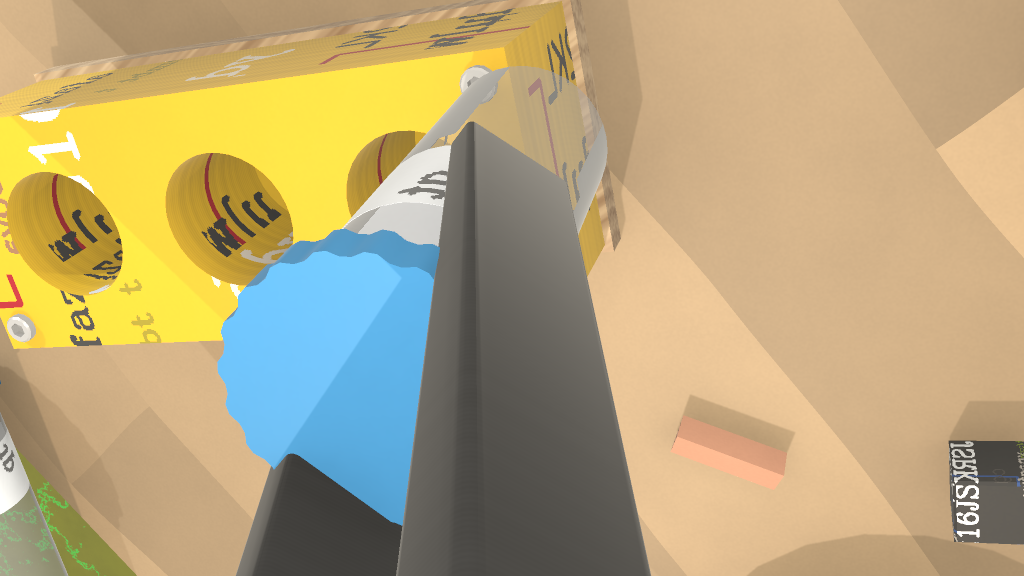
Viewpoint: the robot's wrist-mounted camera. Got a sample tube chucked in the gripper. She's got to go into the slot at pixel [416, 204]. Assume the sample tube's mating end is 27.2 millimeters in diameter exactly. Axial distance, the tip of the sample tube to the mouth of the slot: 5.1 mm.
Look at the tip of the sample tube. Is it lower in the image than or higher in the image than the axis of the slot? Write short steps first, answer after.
Tip at (527, 144), slot at (416, 204)
Gap along the axis ≈ 5.1 mm
Pushed straight in, it lands at (535, 134)
Its miss has a component of 82.9 px up in the image
Scale that way ≈ 5.33 px/mm
Offset = 82.9 / 5.33 = 15.6 mm
Final answer: higher
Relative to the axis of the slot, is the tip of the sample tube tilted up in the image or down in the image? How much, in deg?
up, 1 deg
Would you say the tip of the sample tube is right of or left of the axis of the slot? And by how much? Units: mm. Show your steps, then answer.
Tip at (527, 144), slot at (416, 204)
Gap along the axis ≈ 5.1 mm
Pushed straight in, it lands at (535, 134)
Its miss has a component of 121.0 px right
Scale that way ≈ 5.39 px/mm
Offset = 121.0 / 5.39 = 22.4 mm
Final answer: right, 22.4 mm
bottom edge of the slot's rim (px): (419, 273)
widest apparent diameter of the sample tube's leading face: 147 px
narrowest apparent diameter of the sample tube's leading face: 134 px
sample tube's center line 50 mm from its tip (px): (442, 279)
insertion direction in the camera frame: [0.29, -0.43, 0.86]
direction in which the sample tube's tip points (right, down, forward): [0.23, -0.45, 0.86]
